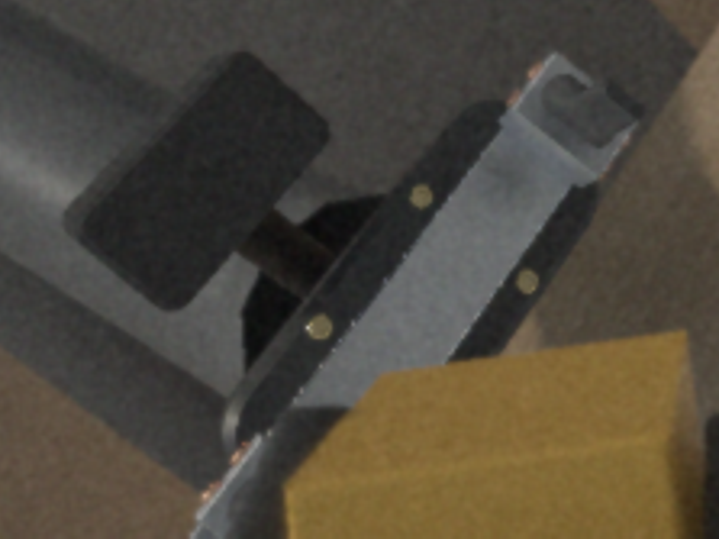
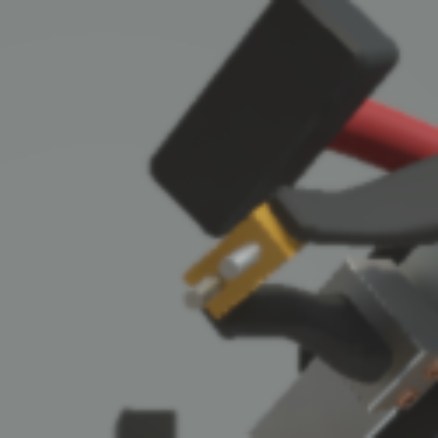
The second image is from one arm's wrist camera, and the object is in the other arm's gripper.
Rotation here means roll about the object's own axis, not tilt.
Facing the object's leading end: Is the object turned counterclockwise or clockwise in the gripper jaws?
clockwise

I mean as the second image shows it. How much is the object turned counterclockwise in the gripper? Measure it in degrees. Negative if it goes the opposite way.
-8.9

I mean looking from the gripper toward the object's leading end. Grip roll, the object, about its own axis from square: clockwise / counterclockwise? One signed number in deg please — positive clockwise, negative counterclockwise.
-8.9
